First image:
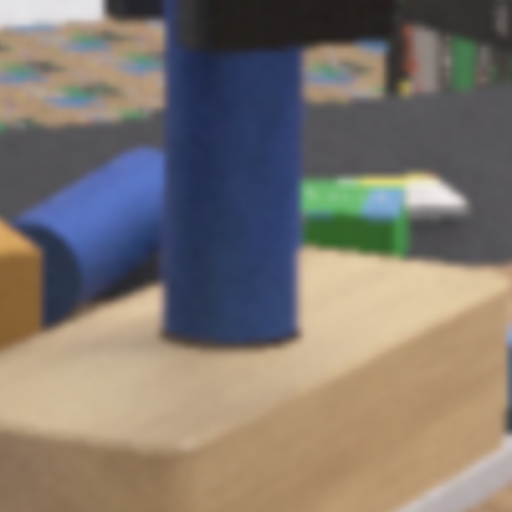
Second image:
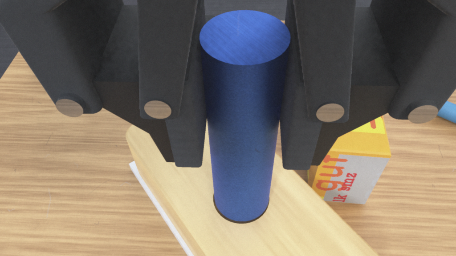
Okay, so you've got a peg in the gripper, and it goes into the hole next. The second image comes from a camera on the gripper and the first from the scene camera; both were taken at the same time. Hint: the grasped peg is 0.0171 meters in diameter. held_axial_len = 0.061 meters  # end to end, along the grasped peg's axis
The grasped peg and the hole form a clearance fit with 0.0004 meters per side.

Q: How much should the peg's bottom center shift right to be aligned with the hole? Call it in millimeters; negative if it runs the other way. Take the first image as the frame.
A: 0.0
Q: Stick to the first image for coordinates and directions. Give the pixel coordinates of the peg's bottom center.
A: (230, 325)
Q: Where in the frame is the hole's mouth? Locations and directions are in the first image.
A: (229, 333)
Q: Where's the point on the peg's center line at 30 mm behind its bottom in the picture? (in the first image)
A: (233, 87)
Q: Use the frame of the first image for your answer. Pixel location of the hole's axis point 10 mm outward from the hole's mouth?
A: (230, 255)
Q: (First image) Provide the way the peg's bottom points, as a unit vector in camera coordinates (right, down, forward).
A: [0.01, 0.96, 0.27]
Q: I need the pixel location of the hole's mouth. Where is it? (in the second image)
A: (241, 197)
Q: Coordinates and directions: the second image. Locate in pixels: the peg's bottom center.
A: (241, 196)
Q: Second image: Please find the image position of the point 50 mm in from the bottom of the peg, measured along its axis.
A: (243, 78)
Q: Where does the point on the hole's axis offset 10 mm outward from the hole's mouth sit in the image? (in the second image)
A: (241, 180)
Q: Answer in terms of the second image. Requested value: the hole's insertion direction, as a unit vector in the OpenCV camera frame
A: [0.02, 0.65, 0.76]
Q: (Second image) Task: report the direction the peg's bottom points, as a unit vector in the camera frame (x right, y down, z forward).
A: [0.01, 0.64, 0.76]
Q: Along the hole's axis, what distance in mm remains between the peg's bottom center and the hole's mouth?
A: 1.0 mm
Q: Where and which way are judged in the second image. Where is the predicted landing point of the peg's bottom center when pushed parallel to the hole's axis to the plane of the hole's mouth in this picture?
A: (241, 197)
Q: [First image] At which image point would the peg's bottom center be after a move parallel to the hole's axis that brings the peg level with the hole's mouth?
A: (230, 333)
